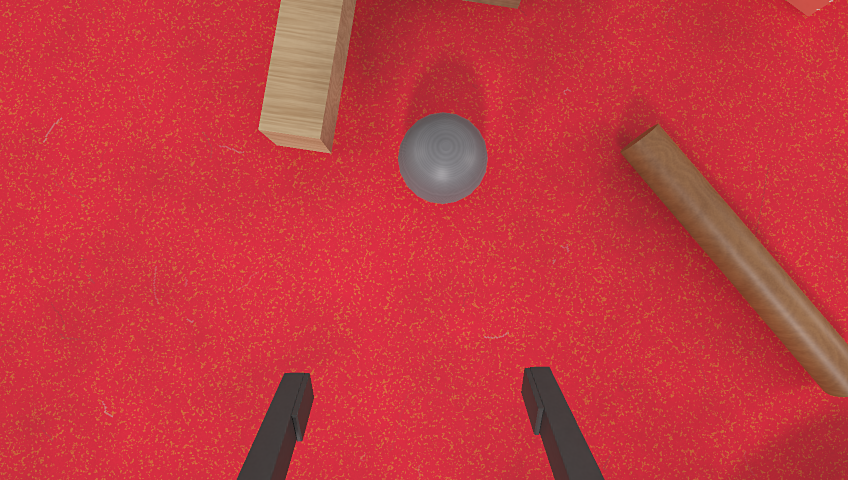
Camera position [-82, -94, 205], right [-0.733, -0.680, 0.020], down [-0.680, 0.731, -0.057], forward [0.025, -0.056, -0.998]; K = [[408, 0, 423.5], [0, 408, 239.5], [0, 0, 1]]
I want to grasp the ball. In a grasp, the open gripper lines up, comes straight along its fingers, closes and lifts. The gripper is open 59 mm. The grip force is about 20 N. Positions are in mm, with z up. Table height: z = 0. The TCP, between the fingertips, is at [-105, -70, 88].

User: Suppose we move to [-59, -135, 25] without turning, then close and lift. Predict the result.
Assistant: It's held firmly, and lifts cleanly.
